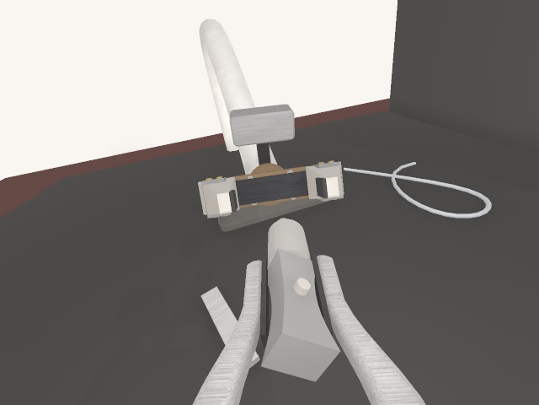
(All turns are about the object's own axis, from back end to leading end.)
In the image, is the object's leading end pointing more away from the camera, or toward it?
away

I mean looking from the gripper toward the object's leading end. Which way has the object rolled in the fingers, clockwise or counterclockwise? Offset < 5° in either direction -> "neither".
clockwise

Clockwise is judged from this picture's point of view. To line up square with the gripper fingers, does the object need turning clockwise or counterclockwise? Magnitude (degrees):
counterclockwise, 29.5°
